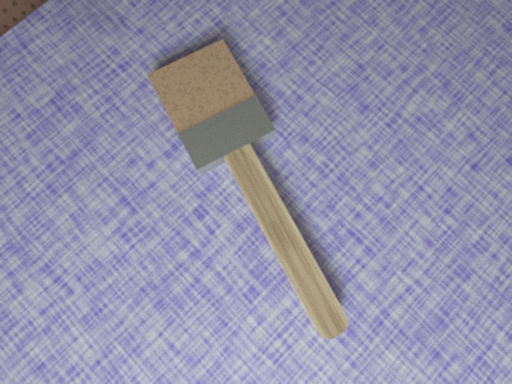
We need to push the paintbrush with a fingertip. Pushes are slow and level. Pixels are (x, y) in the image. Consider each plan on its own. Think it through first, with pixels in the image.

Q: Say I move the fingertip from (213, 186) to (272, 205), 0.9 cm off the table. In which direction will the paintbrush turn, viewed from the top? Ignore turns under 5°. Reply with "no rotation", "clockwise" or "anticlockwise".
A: Center of mass: (238, 154)
Looking along the push, its line passes 2.4 cm right of the center of mass.
Pushing on the right turns it counterclockwise.
Answer: anticlockwise

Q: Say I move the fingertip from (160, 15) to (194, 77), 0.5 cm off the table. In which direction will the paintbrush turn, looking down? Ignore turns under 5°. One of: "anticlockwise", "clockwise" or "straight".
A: Center of mass: (238, 154)
Looking along the push, its line passes 0.1 cm right of the center of mass.
That leaves almost no lever to turn it.
Answer: straight

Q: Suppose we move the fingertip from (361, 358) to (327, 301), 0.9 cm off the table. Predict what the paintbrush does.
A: Center of mass: (238, 154)
Looking along the push, its line passes 0.1 cm right of the center of mass.
That leaves almost no lever to turn it.
Answer: It slides along with almost no turn.

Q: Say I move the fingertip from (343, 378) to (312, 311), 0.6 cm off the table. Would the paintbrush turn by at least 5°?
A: Center of mass: (238, 154)
The line of the push goes through the center of mass.
That leaves almost no lever to turn it.
Answer: No

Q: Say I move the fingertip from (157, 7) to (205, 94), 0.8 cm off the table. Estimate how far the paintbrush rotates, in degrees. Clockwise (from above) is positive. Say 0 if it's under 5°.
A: Center of mass: (238, 154)
The line of the push goes through the center of mass.
That leaves almost no lever to turn it.
Answer: 0

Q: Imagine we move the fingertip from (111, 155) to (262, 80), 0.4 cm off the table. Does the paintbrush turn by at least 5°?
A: Center of mass: (238, 154)
Looking along the push, its line passes 3.8 cm left of the center of mass.
Pushing on the left turns it clockwise.
Answer: Yes.

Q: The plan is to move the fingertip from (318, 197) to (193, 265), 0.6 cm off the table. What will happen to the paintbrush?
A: Center of mass: (238, 154)
Looking along the push, its line passes 4.7 cm left of the center of mass.
Pushing on the left turns it clockwise.
Answer: It slides, and turns clockwise by about 40° (seen from above).

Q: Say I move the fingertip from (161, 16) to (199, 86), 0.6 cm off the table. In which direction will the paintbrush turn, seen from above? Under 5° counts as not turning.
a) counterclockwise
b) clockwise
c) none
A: Center of mass: (238, 154)
Looking along the push, its line passes 0.1 cm right of the center of mass.
That leaves almost no lever to turn it.
Answer: c
